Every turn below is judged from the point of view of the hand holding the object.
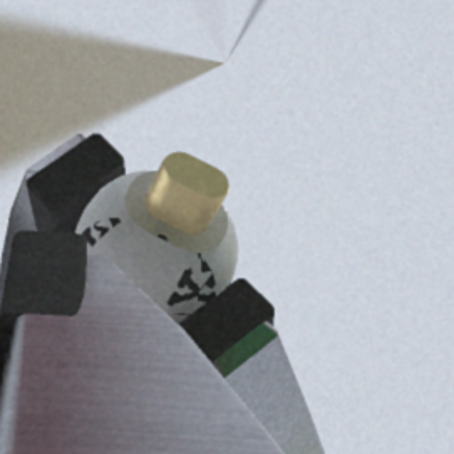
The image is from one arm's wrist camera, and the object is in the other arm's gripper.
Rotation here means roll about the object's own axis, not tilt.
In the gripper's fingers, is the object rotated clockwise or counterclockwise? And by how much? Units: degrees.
clockwise, 29°
